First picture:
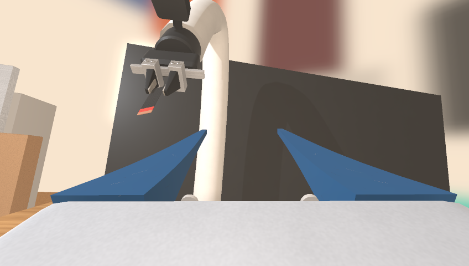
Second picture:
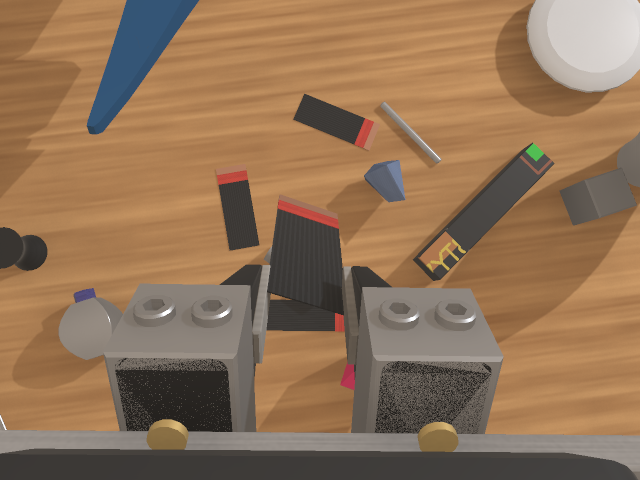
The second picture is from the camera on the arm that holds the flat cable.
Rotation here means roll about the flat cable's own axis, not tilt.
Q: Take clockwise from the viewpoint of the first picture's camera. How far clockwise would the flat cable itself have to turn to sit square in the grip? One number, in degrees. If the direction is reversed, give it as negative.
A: 19
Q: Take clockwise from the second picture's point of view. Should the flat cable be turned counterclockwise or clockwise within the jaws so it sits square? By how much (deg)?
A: counterclockwise, 19 deg
